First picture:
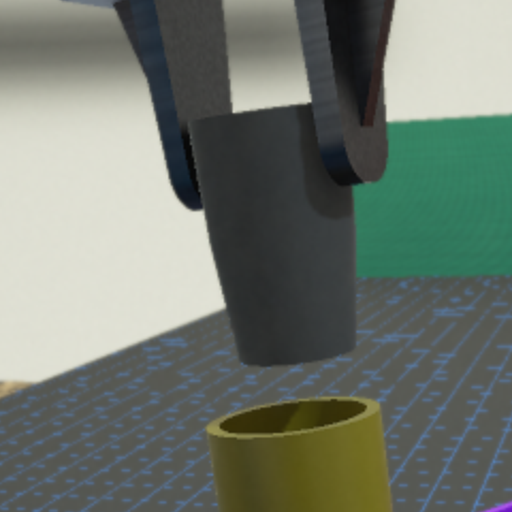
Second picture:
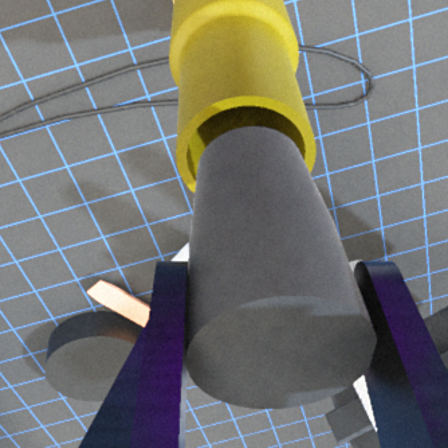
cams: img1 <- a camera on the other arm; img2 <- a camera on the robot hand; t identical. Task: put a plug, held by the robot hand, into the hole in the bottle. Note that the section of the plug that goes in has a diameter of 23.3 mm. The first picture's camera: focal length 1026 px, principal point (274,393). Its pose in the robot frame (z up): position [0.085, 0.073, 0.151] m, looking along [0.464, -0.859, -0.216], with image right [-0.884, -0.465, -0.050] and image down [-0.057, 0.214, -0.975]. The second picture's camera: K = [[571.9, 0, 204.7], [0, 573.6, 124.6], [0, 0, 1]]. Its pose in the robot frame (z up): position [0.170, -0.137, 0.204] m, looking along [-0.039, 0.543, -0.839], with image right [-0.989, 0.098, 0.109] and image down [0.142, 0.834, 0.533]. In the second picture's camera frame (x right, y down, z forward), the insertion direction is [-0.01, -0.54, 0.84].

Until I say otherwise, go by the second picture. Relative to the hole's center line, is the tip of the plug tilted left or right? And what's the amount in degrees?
Left, 1°
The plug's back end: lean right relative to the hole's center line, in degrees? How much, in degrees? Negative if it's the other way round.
1
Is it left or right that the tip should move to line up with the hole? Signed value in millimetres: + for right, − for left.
-0.4
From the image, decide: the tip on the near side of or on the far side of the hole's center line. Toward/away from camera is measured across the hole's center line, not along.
Near side
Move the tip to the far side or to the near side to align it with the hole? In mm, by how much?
Far side, 4.1 mm
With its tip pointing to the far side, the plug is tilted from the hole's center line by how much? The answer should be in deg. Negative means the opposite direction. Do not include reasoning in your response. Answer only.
-2
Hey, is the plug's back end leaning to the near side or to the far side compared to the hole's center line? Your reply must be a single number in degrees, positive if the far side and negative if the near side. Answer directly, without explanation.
2
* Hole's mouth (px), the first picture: (292,415)
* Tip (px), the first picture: (297,352)
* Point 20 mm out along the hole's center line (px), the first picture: (276,292)
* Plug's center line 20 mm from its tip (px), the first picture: (281,229)
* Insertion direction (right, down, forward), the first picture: [0.14, 0.98, 0.17]
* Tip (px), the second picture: (249,169)
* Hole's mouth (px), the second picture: (245,156)
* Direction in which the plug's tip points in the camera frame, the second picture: [-0.04, -0.57, 0.82]
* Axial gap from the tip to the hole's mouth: 9.5 mm
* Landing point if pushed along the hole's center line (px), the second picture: (246,139)
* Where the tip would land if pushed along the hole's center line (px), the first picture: (305,410)
